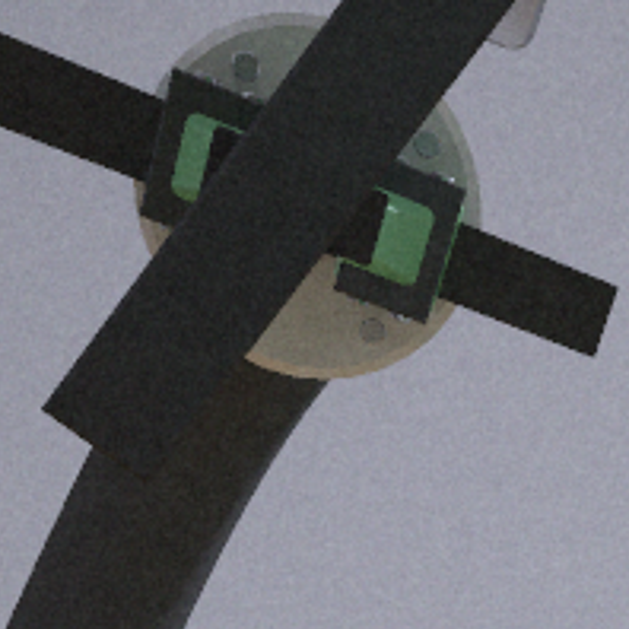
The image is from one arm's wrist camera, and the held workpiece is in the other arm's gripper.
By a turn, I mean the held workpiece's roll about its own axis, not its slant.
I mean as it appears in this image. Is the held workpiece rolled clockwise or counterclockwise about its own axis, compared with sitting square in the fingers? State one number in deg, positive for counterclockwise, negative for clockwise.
-21
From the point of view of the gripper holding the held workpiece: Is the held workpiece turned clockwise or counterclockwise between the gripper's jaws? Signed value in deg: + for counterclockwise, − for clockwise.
21
